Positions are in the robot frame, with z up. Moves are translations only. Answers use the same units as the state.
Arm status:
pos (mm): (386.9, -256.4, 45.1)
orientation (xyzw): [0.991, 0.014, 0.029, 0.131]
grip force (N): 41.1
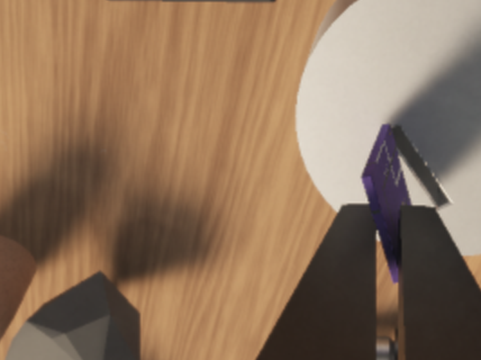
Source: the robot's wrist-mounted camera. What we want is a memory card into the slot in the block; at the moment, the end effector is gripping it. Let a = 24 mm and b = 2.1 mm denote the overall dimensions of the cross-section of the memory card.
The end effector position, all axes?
(386.9, -256.4, 45.1)

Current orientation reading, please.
[0.991, 0.014, 0.029, 0.131]
